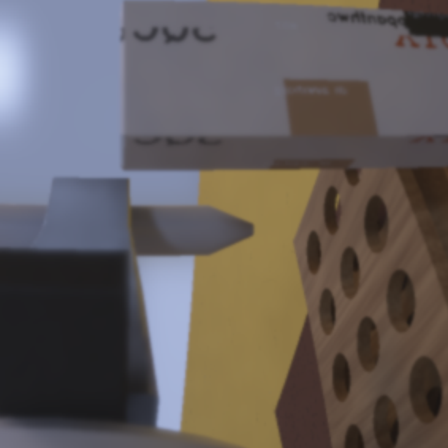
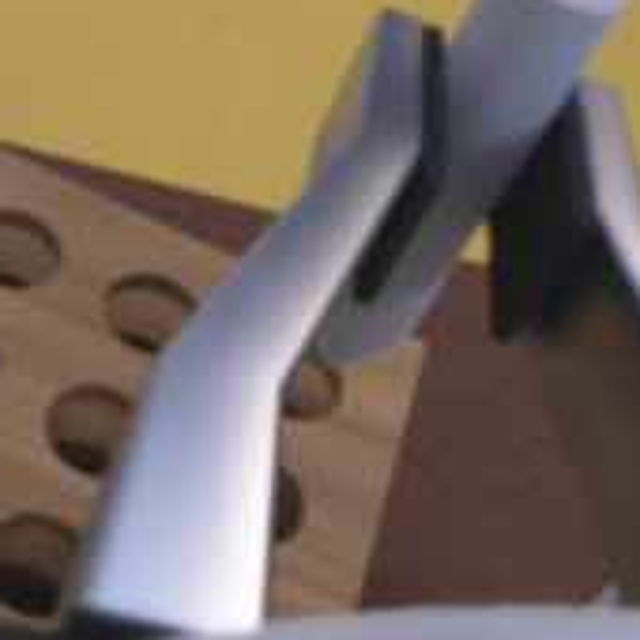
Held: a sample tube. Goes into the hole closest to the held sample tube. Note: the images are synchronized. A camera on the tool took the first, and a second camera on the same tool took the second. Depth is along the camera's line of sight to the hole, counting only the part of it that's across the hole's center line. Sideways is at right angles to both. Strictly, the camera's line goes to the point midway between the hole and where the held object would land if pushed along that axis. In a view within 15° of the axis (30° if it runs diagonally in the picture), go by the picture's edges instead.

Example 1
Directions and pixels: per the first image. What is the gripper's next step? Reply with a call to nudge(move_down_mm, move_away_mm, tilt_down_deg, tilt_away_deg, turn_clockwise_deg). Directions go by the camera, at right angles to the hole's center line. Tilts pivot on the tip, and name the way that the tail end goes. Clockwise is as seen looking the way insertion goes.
nudge(-0.1, -1.0, 0, 0, 0)
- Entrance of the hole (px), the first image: (375, 224)
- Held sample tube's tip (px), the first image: (252, 229)
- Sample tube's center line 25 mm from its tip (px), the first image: (157, 230)
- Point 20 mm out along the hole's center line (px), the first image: (308, 227)
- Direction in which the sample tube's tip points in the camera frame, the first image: [1.00, 0.01, 0.00]
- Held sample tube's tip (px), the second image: (330, 358)
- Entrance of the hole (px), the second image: (253, 498)
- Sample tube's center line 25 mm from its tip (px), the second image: (405, 235)
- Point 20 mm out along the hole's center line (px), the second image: (297, 427)
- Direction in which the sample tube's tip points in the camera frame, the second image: [-0.39, 0.67, 0.63]
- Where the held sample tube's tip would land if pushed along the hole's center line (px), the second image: (248, 493)
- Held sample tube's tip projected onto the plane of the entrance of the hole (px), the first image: (374, 224)
